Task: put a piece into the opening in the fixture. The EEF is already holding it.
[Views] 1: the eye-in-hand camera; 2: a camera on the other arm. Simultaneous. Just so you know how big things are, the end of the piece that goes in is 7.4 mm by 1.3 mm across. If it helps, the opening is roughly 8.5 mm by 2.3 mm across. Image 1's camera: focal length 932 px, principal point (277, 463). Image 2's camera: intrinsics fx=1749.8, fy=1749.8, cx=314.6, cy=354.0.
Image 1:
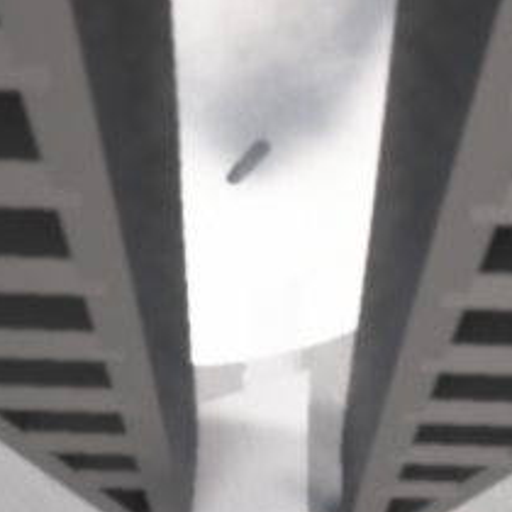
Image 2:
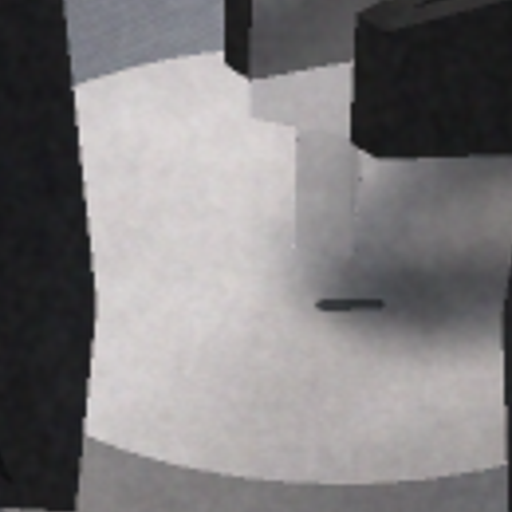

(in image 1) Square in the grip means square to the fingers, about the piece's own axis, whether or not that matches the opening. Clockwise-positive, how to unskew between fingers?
+32°
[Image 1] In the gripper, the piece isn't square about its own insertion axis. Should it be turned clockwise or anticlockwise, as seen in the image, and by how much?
clockwise, 32°
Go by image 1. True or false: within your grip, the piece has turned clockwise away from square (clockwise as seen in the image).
False
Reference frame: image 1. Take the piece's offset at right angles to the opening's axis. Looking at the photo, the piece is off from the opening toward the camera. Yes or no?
No
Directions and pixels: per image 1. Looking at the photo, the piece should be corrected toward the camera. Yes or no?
Yes
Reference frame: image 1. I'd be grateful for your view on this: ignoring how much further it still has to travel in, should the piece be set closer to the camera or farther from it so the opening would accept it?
closer
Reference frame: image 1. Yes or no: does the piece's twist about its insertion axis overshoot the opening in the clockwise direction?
Yes
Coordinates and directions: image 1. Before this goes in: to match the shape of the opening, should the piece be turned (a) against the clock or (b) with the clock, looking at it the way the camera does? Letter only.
a
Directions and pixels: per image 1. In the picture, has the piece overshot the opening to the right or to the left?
It has overshot to the right.
